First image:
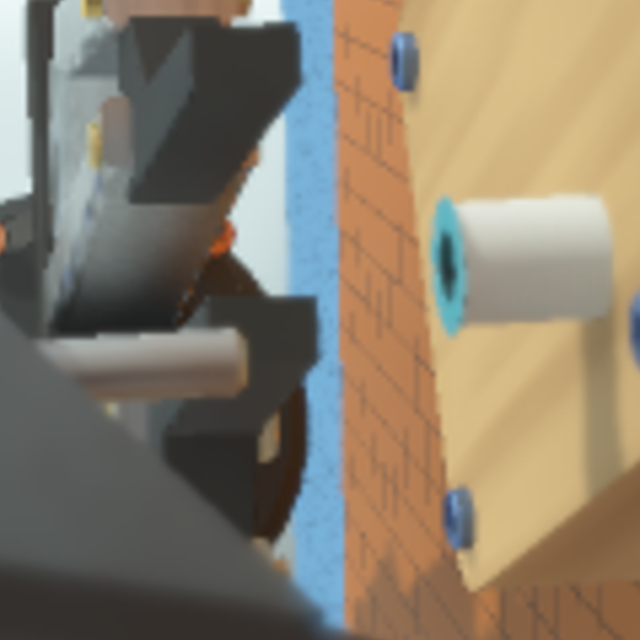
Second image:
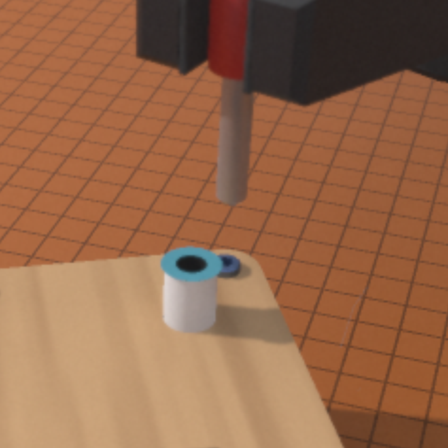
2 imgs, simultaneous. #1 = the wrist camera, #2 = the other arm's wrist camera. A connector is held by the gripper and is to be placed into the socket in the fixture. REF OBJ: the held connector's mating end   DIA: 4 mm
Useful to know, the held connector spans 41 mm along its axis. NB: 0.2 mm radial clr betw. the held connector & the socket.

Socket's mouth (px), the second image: (191, 264)
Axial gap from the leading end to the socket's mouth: 12.2 mm
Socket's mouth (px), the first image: (448, 266)
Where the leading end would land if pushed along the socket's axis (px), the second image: (226, 278)
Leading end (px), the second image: (231, 199)
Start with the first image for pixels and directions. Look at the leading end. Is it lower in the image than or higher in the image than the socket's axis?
Lower
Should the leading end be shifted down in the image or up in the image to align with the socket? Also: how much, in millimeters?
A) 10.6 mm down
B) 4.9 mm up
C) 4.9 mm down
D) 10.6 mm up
B
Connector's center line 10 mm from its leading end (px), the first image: (80, 371)
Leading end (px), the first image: (244, 360)
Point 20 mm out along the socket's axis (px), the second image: (196, 131)
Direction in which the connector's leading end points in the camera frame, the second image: [-0.04, 0.77, 0.63]
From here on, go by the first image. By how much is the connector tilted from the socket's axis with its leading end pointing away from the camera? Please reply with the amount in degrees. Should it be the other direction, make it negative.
0
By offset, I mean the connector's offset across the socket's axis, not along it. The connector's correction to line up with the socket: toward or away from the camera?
Toward
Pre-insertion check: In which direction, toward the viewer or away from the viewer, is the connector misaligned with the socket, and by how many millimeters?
Away from the viewer, 2.8 mm
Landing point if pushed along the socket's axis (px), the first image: (442, 347)
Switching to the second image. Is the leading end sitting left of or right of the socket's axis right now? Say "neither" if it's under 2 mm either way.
Right
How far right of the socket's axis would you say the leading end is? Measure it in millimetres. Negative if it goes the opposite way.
4.8
